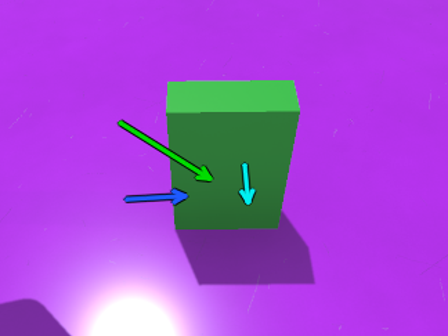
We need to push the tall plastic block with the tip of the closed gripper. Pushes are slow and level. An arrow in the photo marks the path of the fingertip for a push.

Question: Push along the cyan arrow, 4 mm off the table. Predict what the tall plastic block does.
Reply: It slides, and turns clockwise by about 25° (seen from above).
